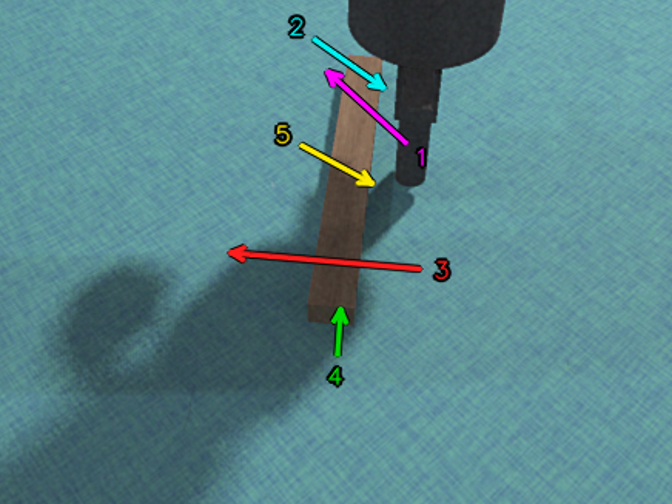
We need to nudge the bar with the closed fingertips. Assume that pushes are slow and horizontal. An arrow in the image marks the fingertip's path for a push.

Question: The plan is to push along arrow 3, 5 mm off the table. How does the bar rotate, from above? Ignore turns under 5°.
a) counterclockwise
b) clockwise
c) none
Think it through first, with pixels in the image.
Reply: The push goes from (419, 268) to (231, 252).
In the image, it goes mostly left.
The center of mass is at (350, 171).
The push's line passes below the center of mass.
Pushing left, below the center of mass, turns it clockwise.
Answer: b
